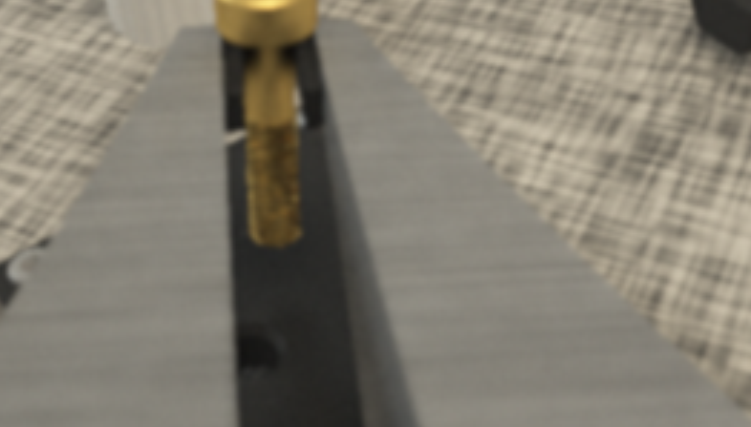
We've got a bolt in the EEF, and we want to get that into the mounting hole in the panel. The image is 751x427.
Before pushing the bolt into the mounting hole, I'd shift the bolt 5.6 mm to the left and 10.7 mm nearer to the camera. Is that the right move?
No. Tilt the bolt's back end 5 degrees to the left and 6 degrees nearer to the camera, pivoting on its tip. Then make that move, and push it straight in.
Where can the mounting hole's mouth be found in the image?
(247, 352)
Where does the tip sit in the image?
(275, 232)
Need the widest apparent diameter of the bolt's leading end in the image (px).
49
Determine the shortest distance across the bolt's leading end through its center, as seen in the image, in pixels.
30
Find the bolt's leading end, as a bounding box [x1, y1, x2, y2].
[251, 217, 300, 247]
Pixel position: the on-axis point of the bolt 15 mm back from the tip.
(271, 126)
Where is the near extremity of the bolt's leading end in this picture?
(278, 247)
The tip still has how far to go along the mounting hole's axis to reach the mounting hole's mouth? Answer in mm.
7.6 mm
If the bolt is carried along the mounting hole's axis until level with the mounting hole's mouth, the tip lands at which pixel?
(282, 278)
